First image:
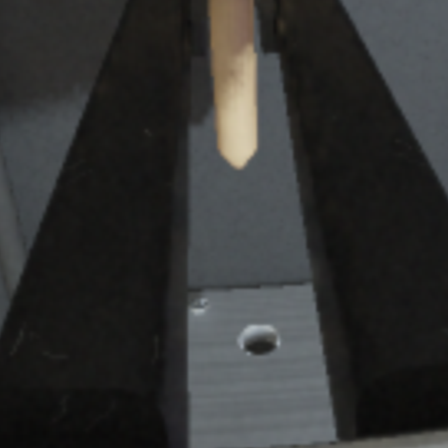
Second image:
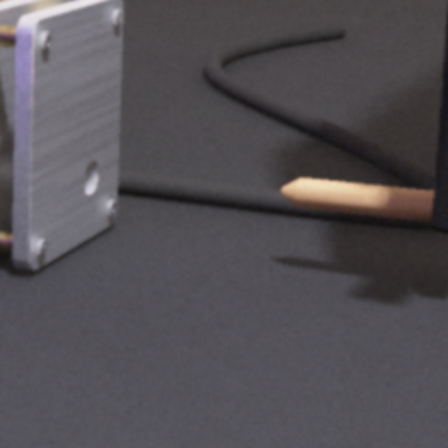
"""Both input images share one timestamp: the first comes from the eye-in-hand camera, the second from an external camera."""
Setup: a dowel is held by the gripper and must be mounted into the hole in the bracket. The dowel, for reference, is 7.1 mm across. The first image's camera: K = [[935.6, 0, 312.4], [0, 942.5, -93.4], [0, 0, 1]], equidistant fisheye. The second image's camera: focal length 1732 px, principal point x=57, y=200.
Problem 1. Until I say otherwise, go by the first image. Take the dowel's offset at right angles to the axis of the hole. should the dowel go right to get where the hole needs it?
yes

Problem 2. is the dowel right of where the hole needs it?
no

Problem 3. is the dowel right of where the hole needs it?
no

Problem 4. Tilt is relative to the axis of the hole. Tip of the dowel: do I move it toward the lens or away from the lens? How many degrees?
Toward the lens, 1.5°

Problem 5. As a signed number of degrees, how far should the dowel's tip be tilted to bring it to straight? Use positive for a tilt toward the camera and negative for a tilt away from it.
+1.5°

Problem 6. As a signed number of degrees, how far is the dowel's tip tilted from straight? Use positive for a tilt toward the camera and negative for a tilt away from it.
-1.5°

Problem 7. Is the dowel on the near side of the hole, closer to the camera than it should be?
Yes

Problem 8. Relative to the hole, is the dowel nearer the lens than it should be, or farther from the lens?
Nearer

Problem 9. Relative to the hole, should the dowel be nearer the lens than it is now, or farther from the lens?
Farther
